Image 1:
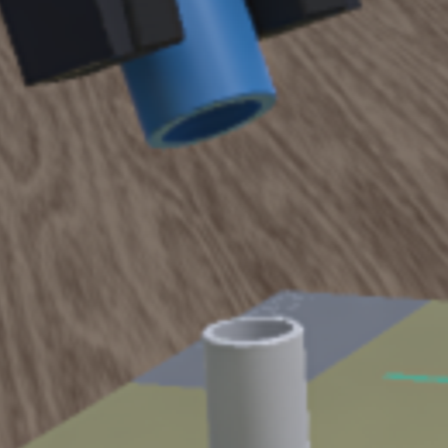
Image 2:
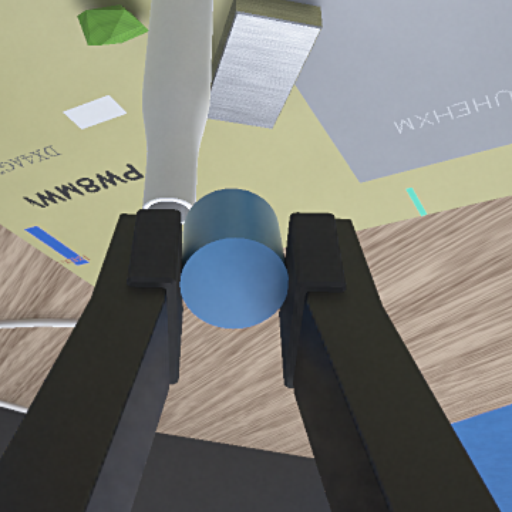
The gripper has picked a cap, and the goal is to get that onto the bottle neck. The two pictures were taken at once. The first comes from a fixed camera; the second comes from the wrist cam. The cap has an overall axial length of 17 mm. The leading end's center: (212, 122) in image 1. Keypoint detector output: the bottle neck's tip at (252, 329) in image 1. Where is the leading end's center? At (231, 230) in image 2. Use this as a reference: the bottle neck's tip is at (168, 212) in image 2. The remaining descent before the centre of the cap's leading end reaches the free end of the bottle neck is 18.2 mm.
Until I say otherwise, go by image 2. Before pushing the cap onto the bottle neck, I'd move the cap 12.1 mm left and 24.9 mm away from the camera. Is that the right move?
No. Swing the cap's back end 30.2° away from the camera, pivoting on its leading end. Then make that move, and slide it straight on.
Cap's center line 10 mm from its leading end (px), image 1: (185, 44)
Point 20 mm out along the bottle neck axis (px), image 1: (241, 156)
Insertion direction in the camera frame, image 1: [0.07, 0.93, 0.37]
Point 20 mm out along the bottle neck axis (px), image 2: (163, 297)
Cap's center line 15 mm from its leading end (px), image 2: (234, 278)
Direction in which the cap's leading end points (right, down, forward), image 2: [0.01, -0.44, 0.90]
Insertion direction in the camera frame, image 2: [0.03, -0.83, 0.55]
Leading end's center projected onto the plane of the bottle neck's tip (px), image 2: (231, 145)
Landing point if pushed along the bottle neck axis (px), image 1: (221, 271)
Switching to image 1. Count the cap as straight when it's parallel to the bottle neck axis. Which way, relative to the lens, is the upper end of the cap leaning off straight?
Away from the lens
